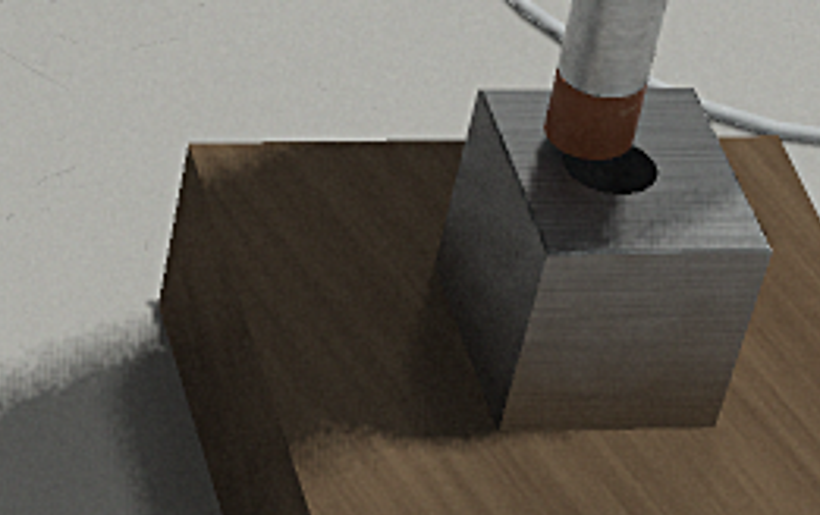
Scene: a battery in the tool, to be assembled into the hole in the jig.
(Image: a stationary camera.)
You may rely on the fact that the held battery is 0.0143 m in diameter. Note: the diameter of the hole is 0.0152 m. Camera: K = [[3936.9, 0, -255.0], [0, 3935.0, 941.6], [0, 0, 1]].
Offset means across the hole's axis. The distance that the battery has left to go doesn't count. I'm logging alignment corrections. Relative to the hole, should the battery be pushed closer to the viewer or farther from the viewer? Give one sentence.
It should be pushed closer to the viewer.
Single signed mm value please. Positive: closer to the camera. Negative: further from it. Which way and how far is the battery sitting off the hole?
-3.4
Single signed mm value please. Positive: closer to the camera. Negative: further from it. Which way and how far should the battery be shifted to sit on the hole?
3.4
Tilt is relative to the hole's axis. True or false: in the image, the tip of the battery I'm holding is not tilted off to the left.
True
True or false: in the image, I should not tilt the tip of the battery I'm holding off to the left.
False
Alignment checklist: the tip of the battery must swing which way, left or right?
left
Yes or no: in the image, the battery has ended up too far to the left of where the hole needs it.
Yes
